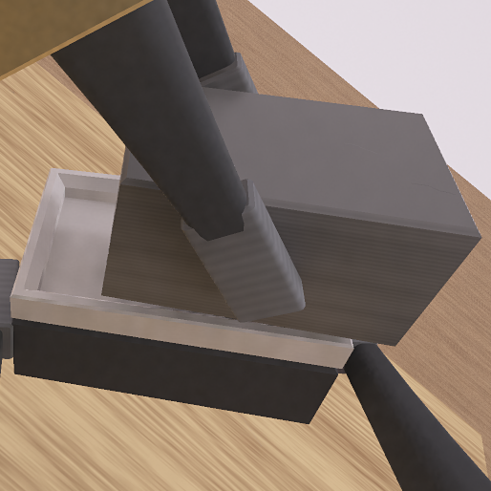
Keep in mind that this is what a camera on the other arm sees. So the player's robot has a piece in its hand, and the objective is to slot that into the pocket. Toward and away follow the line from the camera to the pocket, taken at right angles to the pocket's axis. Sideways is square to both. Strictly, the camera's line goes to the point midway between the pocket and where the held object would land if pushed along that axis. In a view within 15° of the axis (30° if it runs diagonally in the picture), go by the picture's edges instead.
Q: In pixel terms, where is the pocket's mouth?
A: (177, 241)
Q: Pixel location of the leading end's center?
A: (238, 260)
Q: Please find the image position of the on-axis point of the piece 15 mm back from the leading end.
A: (266, 190)
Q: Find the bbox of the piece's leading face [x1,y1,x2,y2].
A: [105, 193, 387, 344]
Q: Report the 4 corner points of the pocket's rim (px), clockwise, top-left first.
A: (65, 179), (300, 206), (323, 323), (37, 282)
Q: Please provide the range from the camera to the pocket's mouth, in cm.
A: 11.0 cm
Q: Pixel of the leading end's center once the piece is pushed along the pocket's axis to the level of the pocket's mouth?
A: (233, 275)
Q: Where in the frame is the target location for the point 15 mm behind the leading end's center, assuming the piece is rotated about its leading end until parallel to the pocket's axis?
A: (261, 188)
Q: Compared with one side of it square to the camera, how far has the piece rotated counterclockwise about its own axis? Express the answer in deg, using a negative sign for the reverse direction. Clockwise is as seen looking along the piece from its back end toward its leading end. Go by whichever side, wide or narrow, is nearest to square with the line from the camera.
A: 17
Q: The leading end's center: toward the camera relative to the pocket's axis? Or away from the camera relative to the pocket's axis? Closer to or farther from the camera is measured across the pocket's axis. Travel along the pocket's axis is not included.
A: toward
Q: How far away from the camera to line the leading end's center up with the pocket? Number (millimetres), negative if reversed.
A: 4.8
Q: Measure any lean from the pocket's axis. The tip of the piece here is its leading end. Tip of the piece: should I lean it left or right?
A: Right.
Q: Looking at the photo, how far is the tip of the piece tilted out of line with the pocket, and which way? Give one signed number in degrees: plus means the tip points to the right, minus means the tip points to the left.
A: -3°
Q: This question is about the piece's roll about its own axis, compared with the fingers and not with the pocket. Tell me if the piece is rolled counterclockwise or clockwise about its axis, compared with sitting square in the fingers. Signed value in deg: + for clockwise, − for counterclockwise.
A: 0
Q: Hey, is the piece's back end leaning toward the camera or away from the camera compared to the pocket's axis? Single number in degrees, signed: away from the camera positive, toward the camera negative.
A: -1
